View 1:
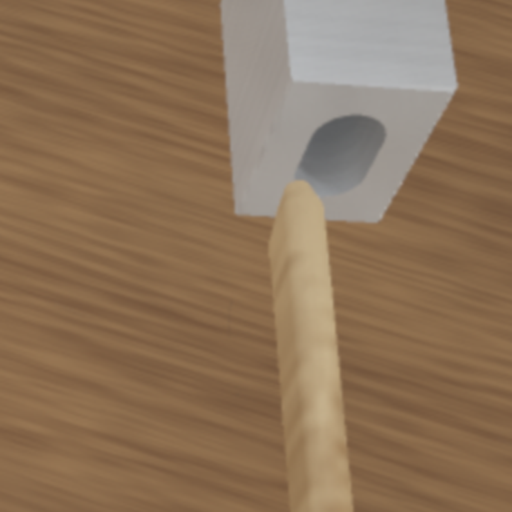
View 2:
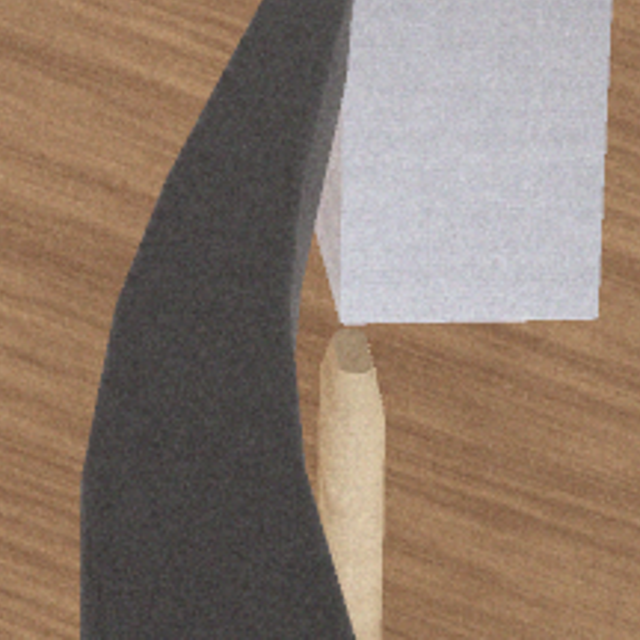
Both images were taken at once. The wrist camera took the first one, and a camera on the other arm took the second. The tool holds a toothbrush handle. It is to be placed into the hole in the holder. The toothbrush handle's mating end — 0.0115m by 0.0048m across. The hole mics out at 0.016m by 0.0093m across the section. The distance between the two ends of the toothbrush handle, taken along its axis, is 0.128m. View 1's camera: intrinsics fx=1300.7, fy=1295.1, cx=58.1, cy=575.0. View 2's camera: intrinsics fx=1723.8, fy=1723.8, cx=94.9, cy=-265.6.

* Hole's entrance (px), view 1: [338, 157]
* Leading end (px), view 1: [293, 198]
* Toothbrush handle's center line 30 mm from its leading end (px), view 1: [312, 422]
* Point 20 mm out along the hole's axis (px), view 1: [353, 296]
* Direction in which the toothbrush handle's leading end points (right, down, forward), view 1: [-0.01, -0.94, 0.34]
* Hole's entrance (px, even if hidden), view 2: [434, 240]
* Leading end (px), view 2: [352, 350]
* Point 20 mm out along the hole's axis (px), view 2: [429, 452]
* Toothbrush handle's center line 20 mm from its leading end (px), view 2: [349, 561]
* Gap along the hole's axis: 8.5 mm
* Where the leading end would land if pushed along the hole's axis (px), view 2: [353, 258]
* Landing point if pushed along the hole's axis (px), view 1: [288, 139]
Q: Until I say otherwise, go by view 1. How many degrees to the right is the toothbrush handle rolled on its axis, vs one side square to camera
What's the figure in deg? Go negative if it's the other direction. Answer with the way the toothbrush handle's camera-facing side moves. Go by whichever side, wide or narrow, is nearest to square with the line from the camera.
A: 17
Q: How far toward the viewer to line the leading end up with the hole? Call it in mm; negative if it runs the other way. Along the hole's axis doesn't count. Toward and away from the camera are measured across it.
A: -5.1
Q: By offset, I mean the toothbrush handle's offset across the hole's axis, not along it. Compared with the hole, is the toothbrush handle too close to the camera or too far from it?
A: Too close
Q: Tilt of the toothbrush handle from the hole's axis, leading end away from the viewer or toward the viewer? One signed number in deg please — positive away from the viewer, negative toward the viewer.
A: 0
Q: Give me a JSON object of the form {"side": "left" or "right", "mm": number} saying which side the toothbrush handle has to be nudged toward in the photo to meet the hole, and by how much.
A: {"side": "right", "mm": 5.9}
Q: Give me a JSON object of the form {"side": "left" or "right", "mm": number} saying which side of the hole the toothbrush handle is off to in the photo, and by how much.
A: {"side": "left", "mm": 5.9}
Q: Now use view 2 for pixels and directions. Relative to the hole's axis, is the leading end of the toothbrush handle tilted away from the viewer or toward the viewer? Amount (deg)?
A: 0°
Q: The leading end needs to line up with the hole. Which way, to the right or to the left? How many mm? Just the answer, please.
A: Right, 6.7 mm
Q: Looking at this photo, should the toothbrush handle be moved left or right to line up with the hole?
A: It should be moved right.
